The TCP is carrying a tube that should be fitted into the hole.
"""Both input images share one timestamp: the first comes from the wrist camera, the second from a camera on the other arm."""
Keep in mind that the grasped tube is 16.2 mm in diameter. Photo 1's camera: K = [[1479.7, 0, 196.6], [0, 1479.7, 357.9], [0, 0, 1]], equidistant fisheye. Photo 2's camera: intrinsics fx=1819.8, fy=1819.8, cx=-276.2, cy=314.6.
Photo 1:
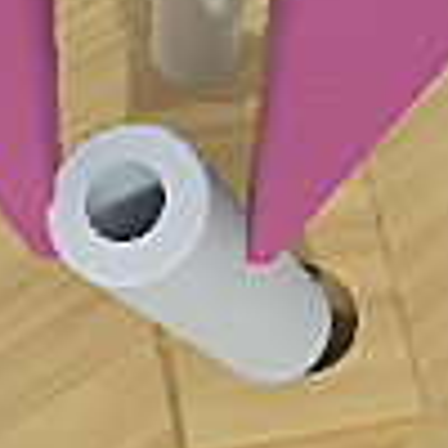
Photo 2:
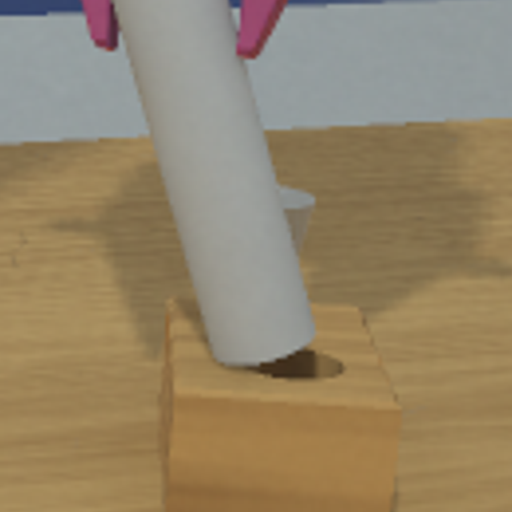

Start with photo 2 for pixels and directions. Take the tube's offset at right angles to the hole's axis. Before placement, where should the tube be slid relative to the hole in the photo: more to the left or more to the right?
It should be slid more to the right.
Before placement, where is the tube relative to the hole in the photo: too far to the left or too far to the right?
It's too far to the left.
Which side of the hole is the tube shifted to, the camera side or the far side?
The camera side, 1.8 mm.
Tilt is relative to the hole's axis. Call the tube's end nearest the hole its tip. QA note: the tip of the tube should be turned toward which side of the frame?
Left
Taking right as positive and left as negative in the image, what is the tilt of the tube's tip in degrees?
18°
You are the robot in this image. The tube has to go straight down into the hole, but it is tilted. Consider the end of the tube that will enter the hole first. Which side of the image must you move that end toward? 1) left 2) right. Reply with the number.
1
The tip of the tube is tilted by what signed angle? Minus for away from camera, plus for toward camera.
-7°
